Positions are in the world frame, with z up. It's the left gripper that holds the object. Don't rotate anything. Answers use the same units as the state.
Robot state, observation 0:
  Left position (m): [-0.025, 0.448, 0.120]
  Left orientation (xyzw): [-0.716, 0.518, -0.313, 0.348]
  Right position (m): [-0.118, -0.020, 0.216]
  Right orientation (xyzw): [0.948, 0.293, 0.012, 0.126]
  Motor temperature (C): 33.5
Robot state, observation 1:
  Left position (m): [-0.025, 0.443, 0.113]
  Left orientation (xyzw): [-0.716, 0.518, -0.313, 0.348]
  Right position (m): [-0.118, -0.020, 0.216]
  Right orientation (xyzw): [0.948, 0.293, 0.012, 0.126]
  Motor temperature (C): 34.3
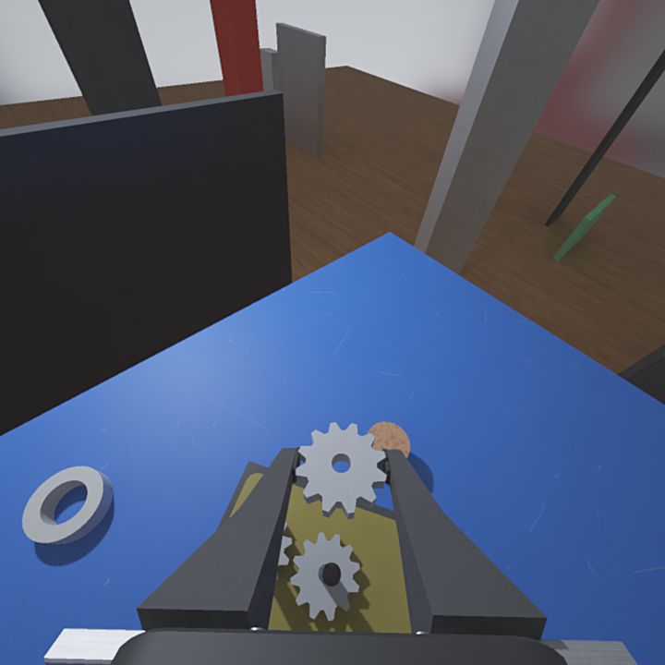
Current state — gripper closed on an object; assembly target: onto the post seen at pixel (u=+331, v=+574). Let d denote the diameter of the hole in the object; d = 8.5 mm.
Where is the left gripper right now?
[-0.025, 0.443, 0.113]
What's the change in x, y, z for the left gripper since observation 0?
[0.000, -0.005, -0.007]
